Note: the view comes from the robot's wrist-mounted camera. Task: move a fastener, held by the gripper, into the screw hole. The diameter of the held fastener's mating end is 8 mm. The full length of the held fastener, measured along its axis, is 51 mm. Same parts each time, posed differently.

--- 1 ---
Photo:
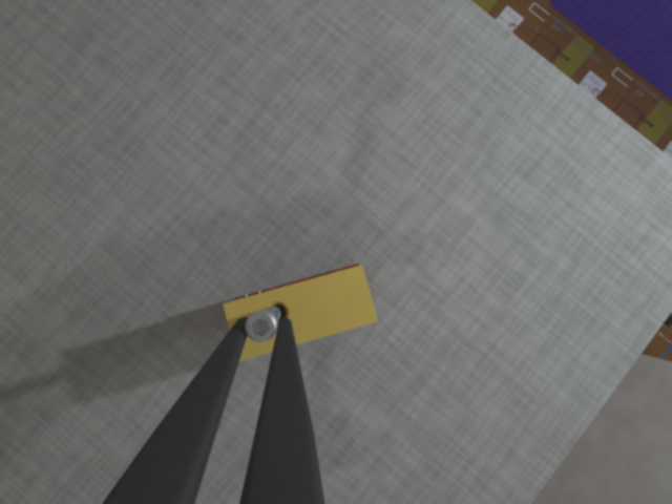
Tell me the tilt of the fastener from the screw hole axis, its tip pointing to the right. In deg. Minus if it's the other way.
-2

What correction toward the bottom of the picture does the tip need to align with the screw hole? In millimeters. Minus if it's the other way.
0.0

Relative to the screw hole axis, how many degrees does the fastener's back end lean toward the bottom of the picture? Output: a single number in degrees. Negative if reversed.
0
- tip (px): (273, 313)
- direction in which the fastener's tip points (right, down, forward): [-0.06, 0.07, 1.00]

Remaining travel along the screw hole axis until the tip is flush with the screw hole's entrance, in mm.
Hard to tell when looking along the axis: about 0 to 4 mm. A side view would settle it.

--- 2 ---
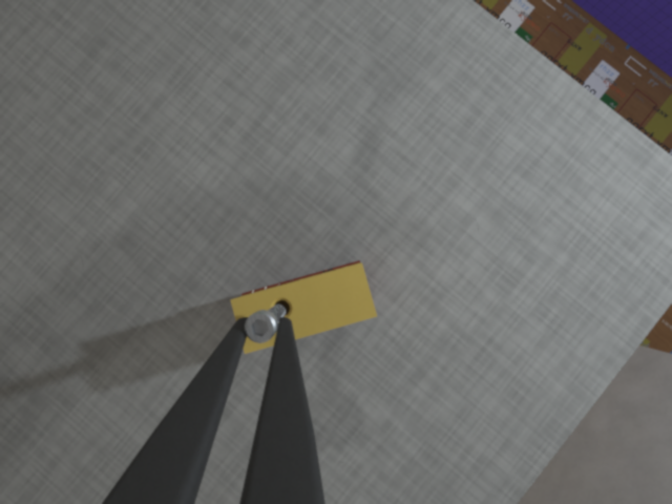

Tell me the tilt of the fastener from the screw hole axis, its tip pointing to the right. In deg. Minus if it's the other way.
0

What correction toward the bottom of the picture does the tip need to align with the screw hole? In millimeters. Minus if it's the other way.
-0.4

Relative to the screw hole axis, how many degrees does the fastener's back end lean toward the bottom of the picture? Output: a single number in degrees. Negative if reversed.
0
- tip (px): (278, 311)
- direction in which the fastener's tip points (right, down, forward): [0.00, 0.05, 1.00]

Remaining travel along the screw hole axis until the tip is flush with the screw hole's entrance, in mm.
Hard to tell when looking along the axis: about 0 to 16 mm. A side view would settle it.

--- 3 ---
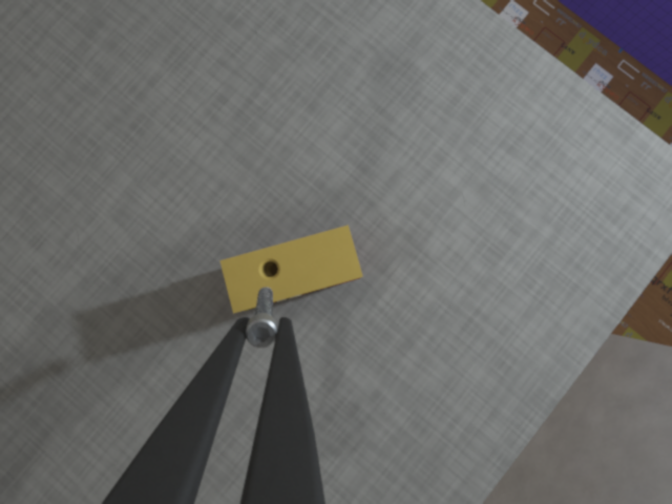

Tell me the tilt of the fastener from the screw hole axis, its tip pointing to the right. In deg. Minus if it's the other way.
-8

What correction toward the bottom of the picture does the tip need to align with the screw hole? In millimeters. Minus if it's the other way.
-13.1

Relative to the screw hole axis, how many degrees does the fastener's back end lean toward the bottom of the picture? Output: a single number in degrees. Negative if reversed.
+16
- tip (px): (265, 293)
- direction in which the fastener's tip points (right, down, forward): [-0.14, -0.19, 0.97]

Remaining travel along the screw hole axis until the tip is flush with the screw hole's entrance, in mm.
Hard to tell when looking along the axis: about 0 to 21 mm. A side view would settle it.

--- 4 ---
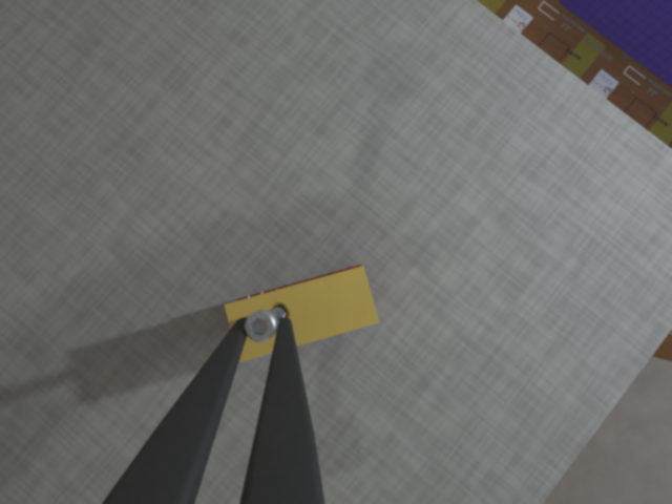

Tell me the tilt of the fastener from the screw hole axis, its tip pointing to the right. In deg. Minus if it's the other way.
0

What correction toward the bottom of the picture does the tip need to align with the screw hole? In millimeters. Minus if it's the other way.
0.0

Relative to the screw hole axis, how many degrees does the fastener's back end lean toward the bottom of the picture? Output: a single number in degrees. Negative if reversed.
0
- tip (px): (278, 314)
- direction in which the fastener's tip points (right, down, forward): [0.00, 0.09, 1.00]

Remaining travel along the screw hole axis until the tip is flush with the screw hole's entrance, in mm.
Hard to tell when looking along the axis: about 0 to 4 mm. A side view would settle it.

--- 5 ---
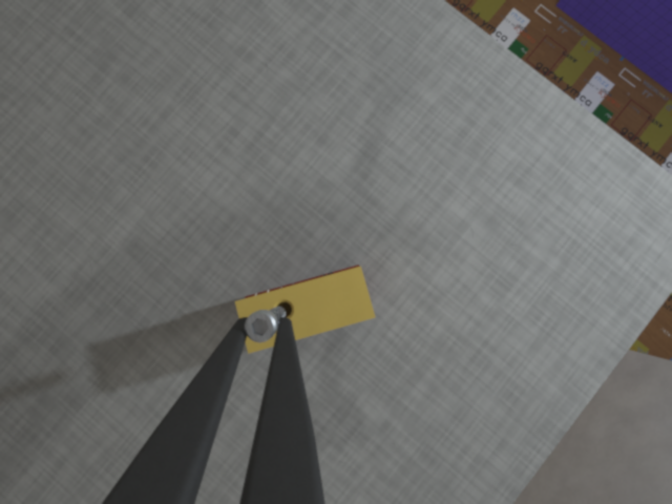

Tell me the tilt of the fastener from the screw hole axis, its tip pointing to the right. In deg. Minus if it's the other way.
0

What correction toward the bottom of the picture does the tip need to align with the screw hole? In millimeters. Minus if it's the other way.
0.0

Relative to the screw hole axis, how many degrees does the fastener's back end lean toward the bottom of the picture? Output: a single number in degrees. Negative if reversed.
0
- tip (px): (278, 313)
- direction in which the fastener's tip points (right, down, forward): [0.00, 0.08, 1.00]

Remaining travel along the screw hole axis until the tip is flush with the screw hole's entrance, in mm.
Hard to tell when looking along the axis: about 2 to 26 mm. A side view would settle it.

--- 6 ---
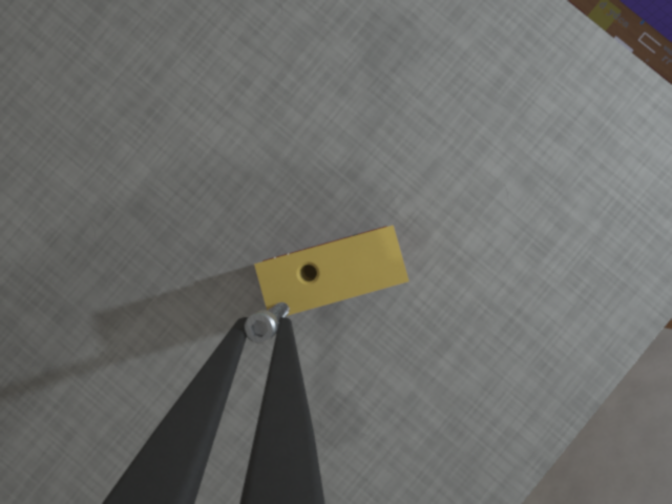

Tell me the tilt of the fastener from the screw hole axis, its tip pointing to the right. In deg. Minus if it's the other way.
+2

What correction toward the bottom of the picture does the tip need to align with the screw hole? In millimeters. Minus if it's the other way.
-19.1

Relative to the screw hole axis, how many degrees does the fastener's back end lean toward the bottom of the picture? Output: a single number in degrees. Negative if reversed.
0
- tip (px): (282, 309)
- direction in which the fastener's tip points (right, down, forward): [0.04, 0.02, 1.00]

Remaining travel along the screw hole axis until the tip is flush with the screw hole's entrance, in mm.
Hard to tell when looking along the axis: about 0 to 4 mm. A side view would settle it.

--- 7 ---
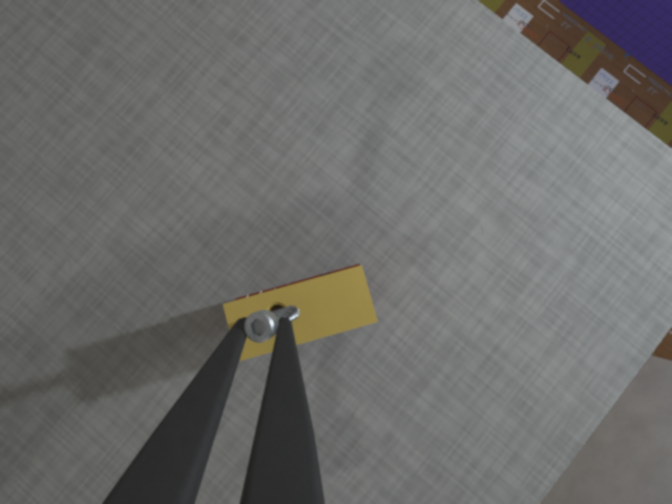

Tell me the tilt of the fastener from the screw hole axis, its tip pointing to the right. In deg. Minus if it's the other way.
+9

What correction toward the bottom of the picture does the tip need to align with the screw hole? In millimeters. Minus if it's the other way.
+0.5

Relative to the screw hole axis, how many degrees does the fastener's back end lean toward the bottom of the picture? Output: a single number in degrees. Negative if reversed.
+1
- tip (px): (292, 312)
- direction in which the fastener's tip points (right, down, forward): [0.16, 0.06, 0.99]

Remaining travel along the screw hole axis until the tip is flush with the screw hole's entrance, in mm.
Hard to tell when looking along the axis: about 0 to 5 mm. A side view would settle it.

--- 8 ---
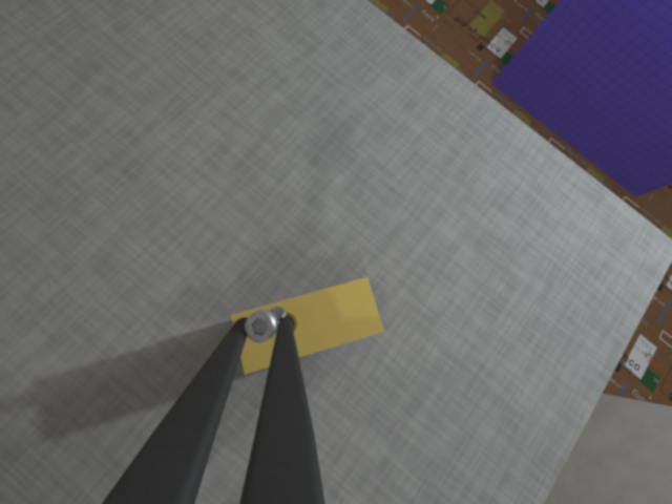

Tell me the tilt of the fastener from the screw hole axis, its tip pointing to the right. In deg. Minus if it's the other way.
+7

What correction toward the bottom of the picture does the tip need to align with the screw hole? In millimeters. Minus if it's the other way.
+5.3

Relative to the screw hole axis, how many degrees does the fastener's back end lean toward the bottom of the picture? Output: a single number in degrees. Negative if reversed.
+9
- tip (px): (278, 313)
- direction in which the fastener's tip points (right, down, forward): [0.00, 0.08, 1.00]

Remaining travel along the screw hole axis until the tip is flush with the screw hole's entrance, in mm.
Hard to tell when looking along the axis: about 0 to 6 mm. A side view would settle it.
